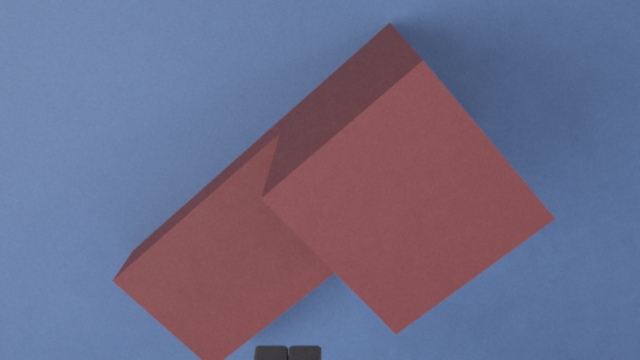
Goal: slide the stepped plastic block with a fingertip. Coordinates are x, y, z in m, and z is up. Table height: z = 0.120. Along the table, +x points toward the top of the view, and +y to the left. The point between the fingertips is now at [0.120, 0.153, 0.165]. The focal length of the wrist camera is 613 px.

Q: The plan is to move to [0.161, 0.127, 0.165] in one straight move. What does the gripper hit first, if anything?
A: The stepped plastic block

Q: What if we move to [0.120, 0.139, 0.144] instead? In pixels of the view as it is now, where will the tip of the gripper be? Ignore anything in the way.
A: [351, 309]

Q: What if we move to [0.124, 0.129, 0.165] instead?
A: [397, 343]

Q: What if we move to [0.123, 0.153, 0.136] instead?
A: [296, 282]

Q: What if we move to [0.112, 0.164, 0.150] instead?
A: [252, 348]
